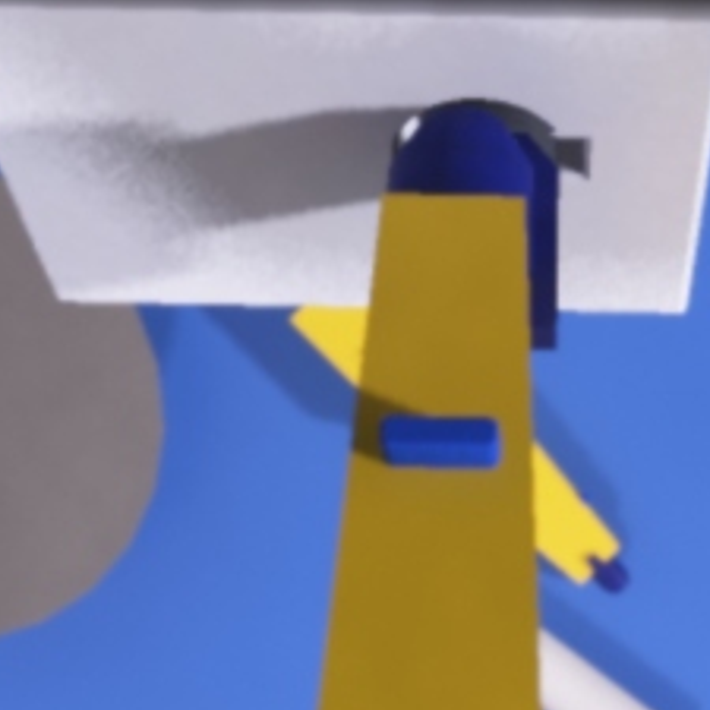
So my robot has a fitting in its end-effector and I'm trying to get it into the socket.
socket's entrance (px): (479, 158)
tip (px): (463, 139)
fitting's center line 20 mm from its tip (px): (447, 557)
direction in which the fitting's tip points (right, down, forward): [0.01, -0.94, 0.35]
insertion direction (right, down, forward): [0.01, -0.94, 0.35]
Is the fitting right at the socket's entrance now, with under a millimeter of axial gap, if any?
yes
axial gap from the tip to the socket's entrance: 0.1 mm
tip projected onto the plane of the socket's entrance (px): (463, 136)
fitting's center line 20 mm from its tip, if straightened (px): (447, 557)
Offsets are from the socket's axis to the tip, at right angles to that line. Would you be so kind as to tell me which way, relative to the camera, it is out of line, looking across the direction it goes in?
Toward the camera
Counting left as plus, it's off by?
0.7 mm
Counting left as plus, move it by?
-0.7 mm
